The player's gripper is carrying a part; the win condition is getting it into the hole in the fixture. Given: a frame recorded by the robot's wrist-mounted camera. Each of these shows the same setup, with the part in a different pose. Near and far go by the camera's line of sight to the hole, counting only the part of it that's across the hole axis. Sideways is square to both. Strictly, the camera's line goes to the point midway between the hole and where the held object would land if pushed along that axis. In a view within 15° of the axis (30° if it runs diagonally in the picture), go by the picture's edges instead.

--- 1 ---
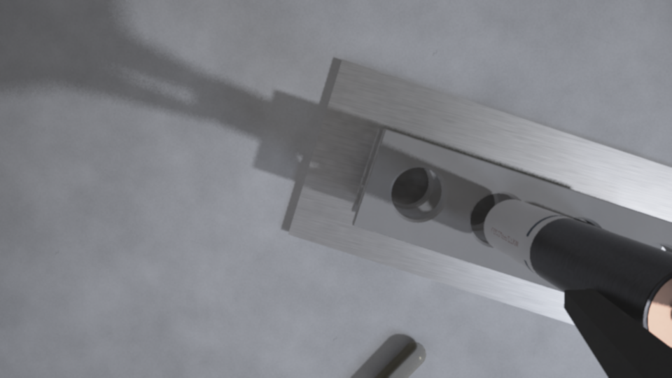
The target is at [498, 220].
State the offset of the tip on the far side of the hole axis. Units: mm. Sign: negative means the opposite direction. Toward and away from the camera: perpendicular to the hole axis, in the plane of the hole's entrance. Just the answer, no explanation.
0
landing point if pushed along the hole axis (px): [498, 218]
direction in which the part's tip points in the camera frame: [-0.09, -0.17, 0.98]

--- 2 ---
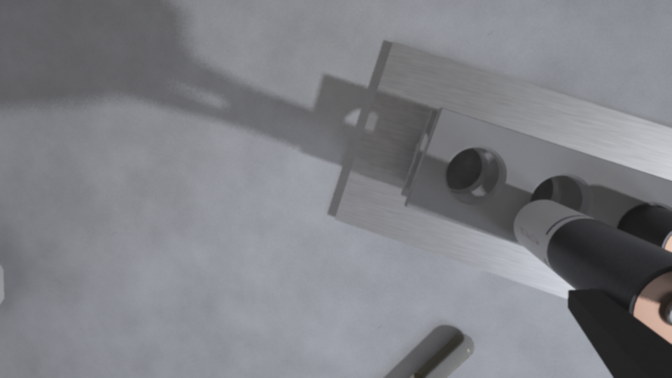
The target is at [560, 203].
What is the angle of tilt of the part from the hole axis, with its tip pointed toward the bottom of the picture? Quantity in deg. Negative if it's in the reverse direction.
0
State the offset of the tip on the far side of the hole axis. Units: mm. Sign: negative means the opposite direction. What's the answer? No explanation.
-4
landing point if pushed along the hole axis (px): [536, 222]
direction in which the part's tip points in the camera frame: [0.11, -0.16, 0.98]

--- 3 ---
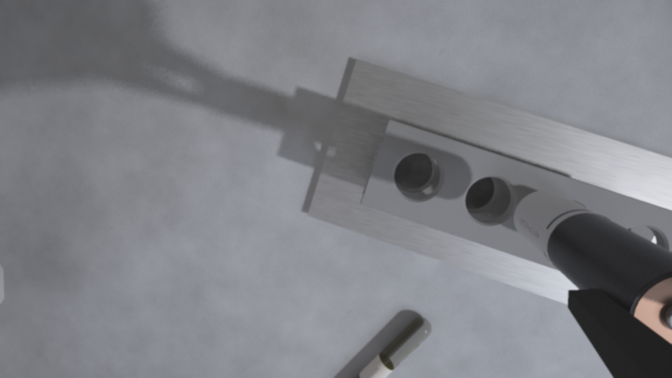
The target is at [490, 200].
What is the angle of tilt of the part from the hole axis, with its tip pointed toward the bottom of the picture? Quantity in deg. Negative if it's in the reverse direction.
-3
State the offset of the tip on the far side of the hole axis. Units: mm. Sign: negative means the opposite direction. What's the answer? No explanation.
+9
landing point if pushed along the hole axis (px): [514, 201]
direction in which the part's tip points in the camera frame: [0.11, -0.23, 0.97]

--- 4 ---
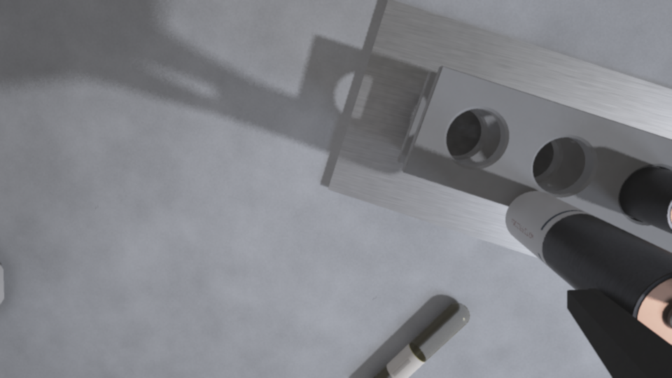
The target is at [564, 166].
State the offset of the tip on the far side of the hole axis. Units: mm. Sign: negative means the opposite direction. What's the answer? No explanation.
-2
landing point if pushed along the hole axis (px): [528, 214]
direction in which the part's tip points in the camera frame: [0.05, -0.22, 0.97]

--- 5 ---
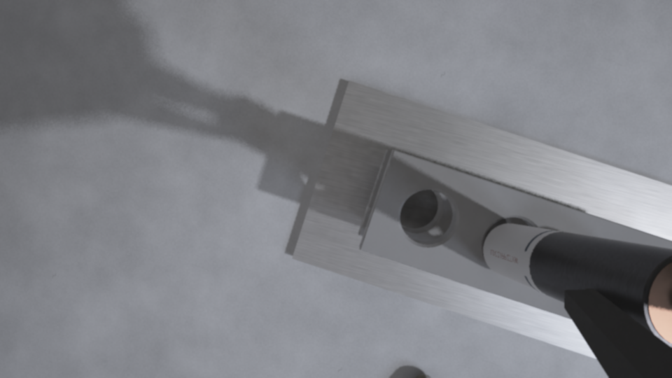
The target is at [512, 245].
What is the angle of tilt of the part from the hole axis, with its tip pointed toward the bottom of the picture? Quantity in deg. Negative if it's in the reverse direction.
+9
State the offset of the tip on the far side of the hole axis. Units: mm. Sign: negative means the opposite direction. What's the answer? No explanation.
-2
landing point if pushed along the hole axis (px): [505, 248]
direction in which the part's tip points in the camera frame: [-0.09, 0.00, 1.00]

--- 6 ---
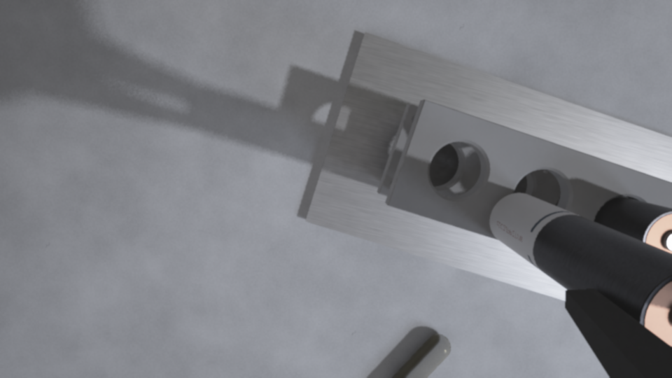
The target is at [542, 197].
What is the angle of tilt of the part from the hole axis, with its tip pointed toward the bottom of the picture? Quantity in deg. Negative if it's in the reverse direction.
-2
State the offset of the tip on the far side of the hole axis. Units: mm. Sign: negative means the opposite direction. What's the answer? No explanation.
-8
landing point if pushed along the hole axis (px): [512, 217]
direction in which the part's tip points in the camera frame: [-0.05, -0.21, 0.98]

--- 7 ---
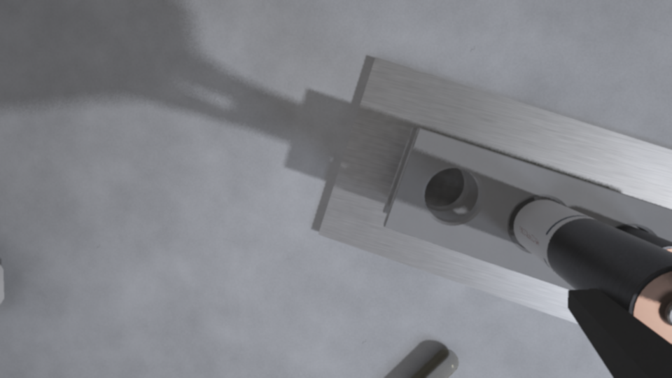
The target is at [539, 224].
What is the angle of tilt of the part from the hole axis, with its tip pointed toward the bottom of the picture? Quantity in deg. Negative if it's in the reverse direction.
0
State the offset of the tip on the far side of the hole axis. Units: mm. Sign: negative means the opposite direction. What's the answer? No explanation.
0
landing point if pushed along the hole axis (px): [539, 224]
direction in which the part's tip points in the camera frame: [0.11, -0.16, 0.98]

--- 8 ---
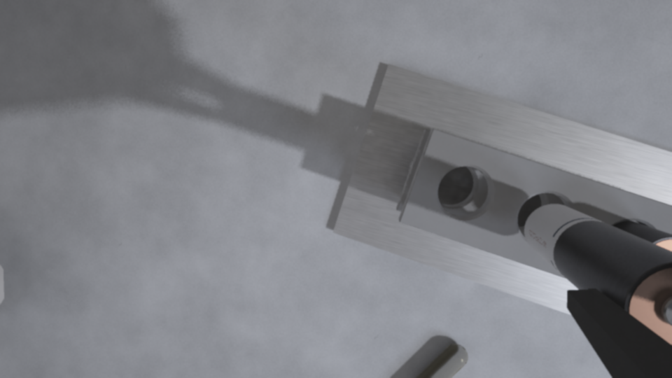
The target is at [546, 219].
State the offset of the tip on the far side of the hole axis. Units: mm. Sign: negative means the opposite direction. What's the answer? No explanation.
-2
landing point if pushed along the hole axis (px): [539, 223]
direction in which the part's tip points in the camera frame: [0.18, -0.13, 0.97]
